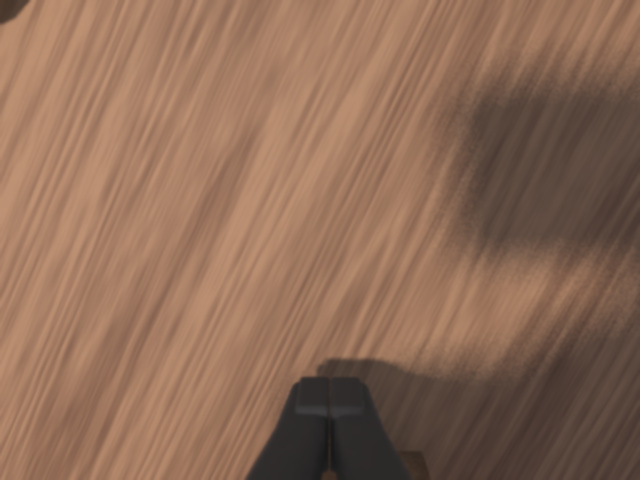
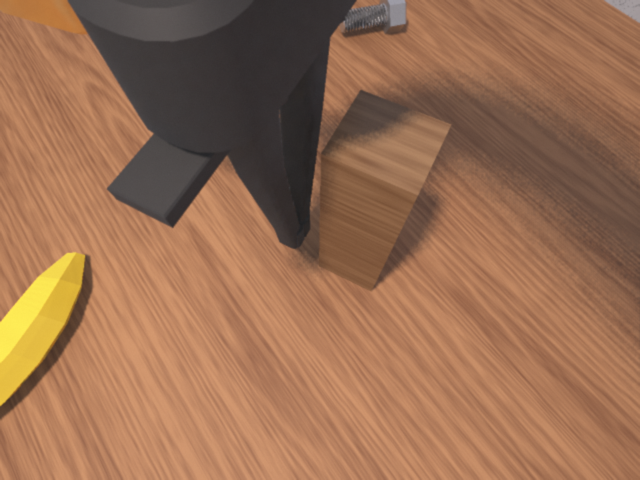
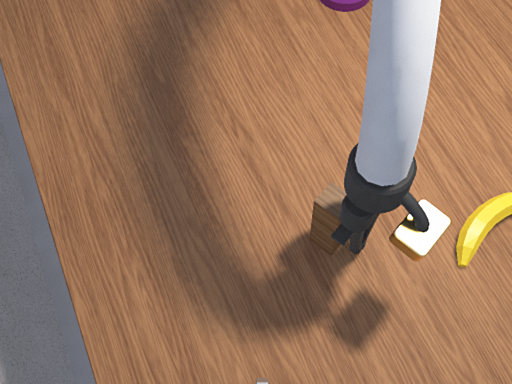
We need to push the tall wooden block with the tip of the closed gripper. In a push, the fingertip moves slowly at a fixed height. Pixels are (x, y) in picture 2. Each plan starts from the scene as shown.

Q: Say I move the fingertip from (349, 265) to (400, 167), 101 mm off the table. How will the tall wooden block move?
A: It starts to tip over.

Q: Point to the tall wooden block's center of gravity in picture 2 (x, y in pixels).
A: (367, 214)

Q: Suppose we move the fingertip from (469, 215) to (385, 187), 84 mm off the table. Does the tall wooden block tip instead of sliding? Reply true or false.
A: true
